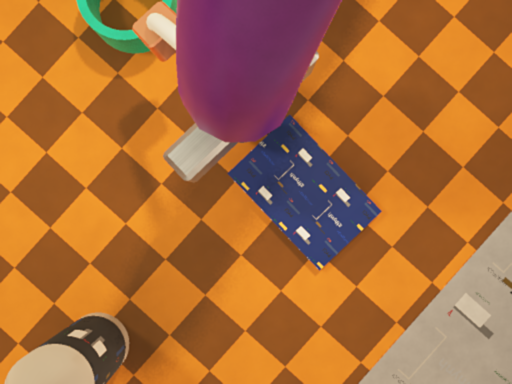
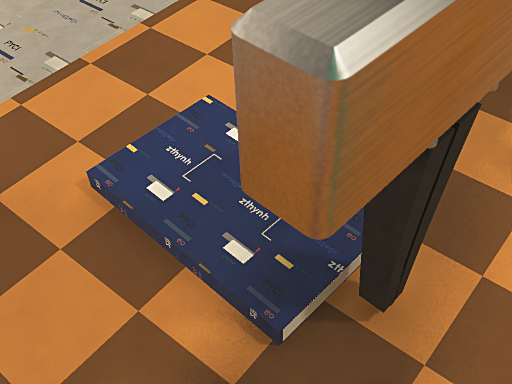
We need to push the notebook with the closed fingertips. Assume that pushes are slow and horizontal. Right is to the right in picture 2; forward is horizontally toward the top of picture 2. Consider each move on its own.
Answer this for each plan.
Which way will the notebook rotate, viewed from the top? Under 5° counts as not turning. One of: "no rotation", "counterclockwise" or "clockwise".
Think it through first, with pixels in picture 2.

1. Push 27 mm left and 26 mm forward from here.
Center of mass: [238, 198]
Path: [380, 295] to [315, 249]
Looking along the push, its line passes 1 mm right of the center of mass.
That leaves almost no lever to turn it.
Answer: no rotation

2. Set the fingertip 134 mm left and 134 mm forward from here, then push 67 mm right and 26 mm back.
Center of mass: [238, 198]
Path: [124, 108] to [235, 134]
Looking along the push, its line passes 45 mm left of the center of mass.
Pushing on the left turns it clockwise.
Answer: clockwise

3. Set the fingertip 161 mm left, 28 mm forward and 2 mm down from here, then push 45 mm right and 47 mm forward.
Center of mass: [238, 198]
Path: [35, 252] to [142, 180]
Looking along the push, its line passes 48 mm left of the center of mass.
Pushing on the left turns it clockwise.
Answer: clockwise

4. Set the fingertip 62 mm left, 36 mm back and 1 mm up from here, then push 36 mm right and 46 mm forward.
Center of mass: [238, 198]
Path: [238, 373] to [320, 276]
Looking along the push, its line passes 61 mm right of the center of mass.
Pushing on the right turns it counterclockwise.
Answer: counterclockwise

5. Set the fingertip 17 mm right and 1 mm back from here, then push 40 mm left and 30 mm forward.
Center of mass: [238, 198]
Path: [420, 296] to [322, 243]
The line of the push goes through the center of mass.
That leaves almost no lever to turn it.
Answer: no rotation
